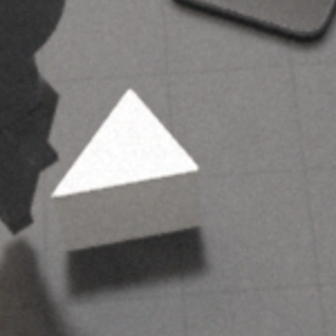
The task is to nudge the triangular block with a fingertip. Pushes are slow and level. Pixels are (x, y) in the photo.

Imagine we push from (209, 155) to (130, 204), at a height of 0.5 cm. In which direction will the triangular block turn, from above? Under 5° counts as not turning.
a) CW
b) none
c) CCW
b
